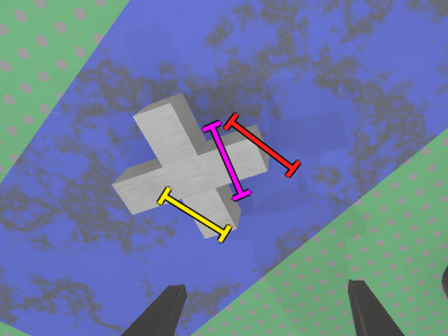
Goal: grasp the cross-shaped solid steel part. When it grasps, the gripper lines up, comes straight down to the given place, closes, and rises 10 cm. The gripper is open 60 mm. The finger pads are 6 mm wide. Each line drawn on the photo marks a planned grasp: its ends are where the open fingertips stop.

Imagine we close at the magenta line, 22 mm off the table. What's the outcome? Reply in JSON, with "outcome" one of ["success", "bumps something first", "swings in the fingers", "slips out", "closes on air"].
{"outcome": "swings in the fingers"}
